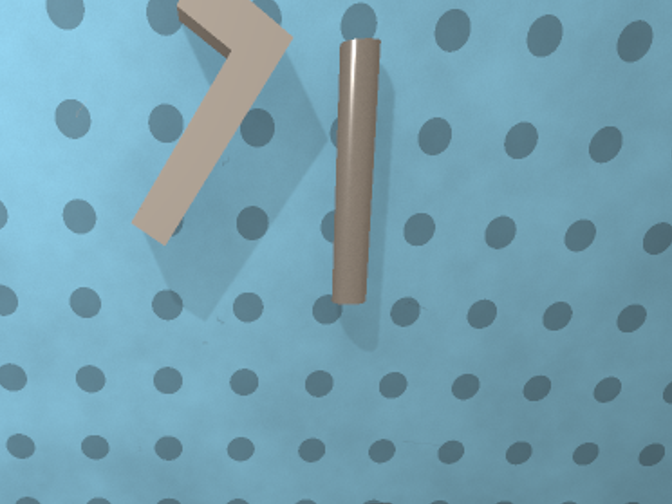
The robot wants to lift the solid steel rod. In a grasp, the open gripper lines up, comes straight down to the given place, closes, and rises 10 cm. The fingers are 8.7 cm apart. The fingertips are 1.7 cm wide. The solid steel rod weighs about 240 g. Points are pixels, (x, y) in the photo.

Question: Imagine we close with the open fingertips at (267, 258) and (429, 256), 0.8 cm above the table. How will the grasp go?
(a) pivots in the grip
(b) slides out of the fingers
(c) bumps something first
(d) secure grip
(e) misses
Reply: d
